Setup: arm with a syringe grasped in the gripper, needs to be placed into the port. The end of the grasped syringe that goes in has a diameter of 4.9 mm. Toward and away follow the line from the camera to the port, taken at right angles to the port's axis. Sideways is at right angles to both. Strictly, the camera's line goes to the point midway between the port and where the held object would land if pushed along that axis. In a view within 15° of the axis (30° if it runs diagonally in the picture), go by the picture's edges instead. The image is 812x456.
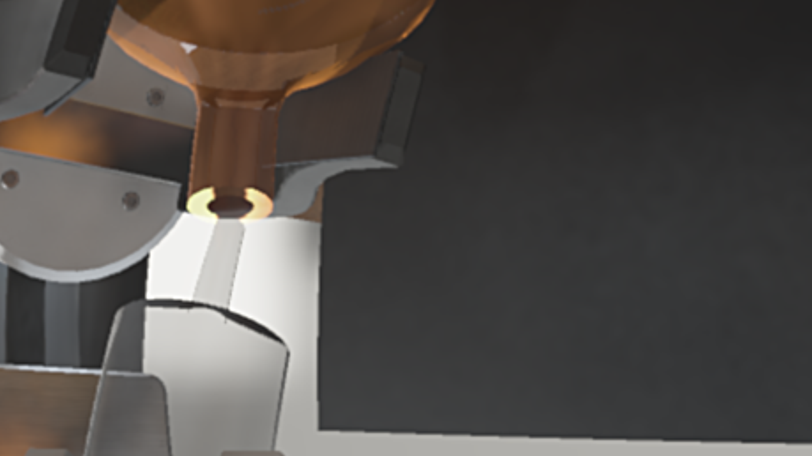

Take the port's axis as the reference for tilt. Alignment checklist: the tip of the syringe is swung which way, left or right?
right
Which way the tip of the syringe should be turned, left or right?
It should be turned to the left.
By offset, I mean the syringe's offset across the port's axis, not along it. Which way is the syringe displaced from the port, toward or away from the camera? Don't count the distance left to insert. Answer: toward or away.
away
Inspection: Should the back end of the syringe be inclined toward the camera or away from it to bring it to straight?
The back end should be inclined 5° away from the camera.
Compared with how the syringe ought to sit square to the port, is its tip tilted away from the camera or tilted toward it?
Away from the camera
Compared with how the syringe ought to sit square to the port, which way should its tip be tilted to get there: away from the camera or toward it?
Toward it
